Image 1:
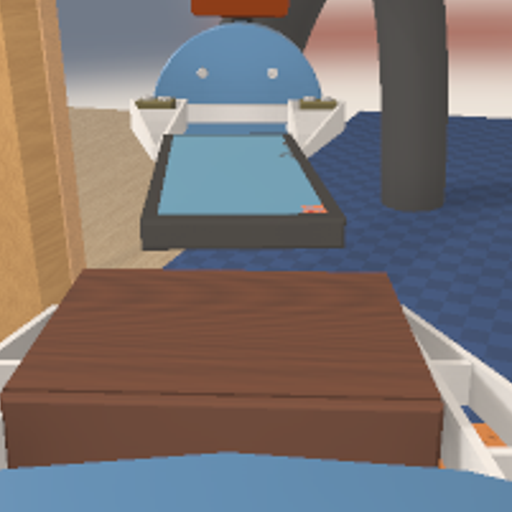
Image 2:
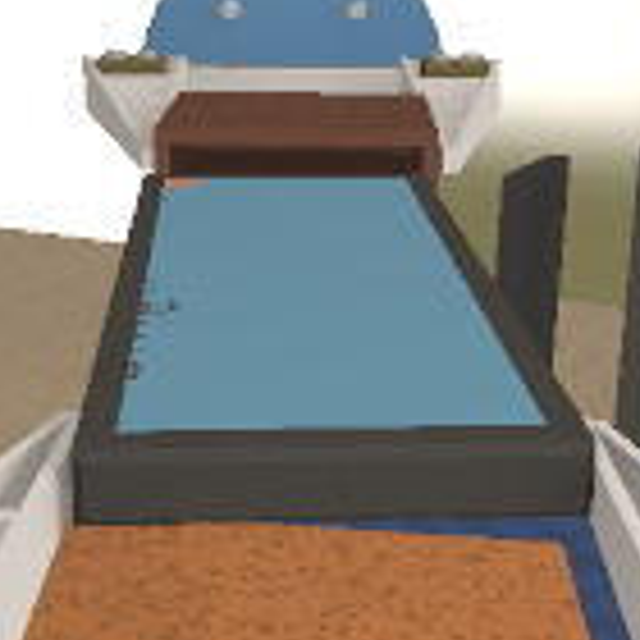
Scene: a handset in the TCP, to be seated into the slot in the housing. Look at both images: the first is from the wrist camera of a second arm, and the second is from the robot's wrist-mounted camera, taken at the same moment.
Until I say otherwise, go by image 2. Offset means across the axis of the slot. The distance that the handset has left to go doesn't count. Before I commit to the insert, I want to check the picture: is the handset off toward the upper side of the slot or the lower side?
It's off toward the upper side in the picture.
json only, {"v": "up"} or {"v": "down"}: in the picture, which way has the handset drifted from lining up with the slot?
{"v": "up"}
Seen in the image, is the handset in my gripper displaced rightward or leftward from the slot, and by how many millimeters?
Leftward, 0.9 mm
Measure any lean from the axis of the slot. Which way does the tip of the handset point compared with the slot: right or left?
Left
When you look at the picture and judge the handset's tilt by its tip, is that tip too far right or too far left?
The tip is too far left.
